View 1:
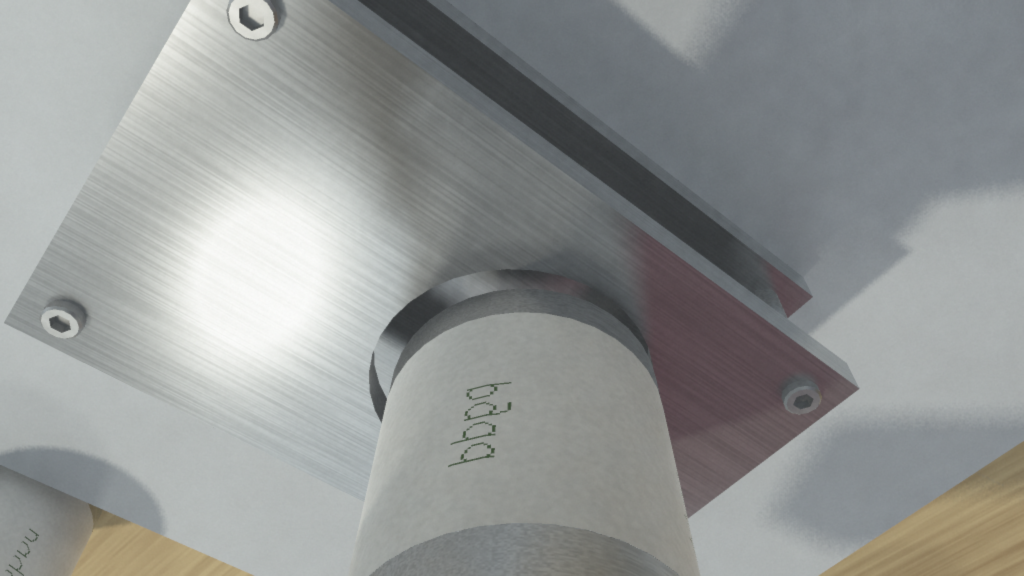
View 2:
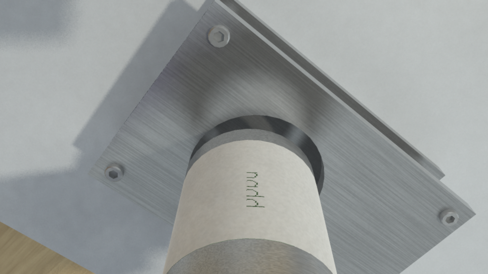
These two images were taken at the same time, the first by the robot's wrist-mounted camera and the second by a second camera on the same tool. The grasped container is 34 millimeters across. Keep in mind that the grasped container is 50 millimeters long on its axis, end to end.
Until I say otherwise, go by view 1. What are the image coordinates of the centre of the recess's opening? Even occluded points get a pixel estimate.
(511, 388)

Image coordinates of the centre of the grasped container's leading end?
(524, 394)

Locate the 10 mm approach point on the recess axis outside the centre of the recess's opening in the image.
(511, 442)

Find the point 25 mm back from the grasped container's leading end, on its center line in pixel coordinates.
(524, 539)

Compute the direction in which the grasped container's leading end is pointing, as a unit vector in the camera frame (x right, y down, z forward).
[0.00, -0.50, 0.86]

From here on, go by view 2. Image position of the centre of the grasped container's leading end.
(249, 180)

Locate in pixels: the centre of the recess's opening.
(255, 177)

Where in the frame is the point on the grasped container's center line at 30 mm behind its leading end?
(249, 266)

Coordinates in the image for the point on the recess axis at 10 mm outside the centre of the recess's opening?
(255, 198)

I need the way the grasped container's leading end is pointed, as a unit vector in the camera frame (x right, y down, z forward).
[0.00, -0.50, 0.86]

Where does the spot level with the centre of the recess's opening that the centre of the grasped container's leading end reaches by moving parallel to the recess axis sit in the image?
(249, 178)

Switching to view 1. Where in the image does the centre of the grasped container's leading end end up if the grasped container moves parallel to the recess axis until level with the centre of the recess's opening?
(523, 387)

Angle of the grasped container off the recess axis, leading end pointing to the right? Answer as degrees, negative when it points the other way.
0.9

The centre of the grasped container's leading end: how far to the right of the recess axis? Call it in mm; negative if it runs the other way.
1.6

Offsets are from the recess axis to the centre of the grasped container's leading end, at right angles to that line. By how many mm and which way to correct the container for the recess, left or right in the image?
1.6 mm left

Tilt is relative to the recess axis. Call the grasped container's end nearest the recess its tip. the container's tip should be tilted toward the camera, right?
yes

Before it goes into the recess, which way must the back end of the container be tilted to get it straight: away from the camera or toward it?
The back end must be tilted 4.3° away from the camera.

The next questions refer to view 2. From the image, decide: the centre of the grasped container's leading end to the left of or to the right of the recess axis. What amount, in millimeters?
left, 1.6 mm

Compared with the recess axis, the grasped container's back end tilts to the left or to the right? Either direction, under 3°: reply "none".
none

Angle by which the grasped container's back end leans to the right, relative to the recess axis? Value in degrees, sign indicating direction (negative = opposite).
1.0

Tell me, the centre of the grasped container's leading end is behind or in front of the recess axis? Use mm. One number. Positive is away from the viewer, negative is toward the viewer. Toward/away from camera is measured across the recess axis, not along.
0.1
